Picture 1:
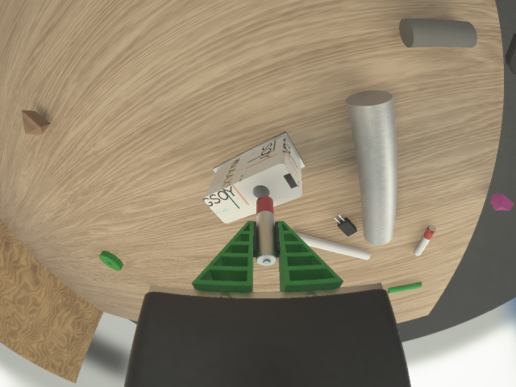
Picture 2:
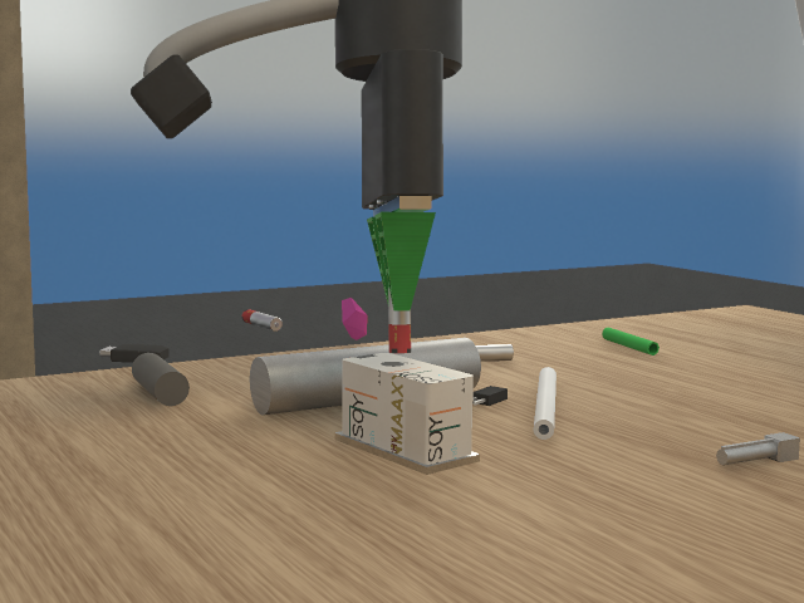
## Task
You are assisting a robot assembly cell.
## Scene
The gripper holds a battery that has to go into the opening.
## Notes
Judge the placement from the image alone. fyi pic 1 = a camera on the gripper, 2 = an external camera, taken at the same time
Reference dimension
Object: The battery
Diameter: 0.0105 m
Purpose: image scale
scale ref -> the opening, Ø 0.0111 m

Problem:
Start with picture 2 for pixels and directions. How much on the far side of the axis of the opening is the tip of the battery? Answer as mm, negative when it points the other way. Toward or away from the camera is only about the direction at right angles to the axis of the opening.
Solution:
+3
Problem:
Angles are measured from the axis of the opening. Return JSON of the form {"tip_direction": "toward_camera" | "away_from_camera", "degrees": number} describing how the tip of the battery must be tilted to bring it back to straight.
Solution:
{"tip_direction": "away_from_camera", "degrees": 7}
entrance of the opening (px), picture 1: x=261, y=192
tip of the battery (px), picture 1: x=264, y=201
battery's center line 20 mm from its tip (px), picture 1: x=265, y=225
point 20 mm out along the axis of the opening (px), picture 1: x=256, y=214
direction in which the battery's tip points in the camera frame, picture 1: [0.00, -0.64, 0.77]
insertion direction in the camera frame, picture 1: [0.13, -0.63, 0.76]
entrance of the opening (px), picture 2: x=392, y=363
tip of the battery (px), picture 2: x=399, y=353
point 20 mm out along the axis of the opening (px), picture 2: x=393, y=321
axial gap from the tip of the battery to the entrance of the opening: 5 mm
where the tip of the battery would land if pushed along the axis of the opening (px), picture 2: x=399, y=362
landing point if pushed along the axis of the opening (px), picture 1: x=265, y=197
